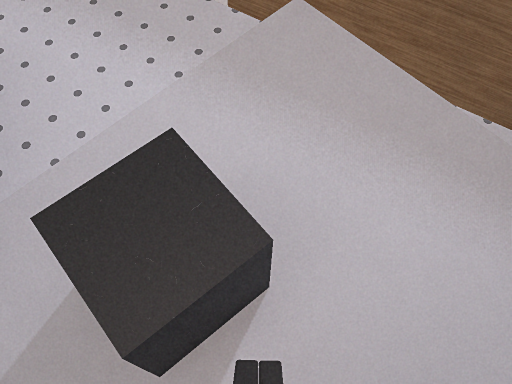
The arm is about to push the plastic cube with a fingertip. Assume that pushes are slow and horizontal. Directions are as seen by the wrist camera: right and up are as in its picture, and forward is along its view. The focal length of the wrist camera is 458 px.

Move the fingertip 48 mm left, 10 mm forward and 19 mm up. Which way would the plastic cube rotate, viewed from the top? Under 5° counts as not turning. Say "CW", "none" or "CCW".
CW
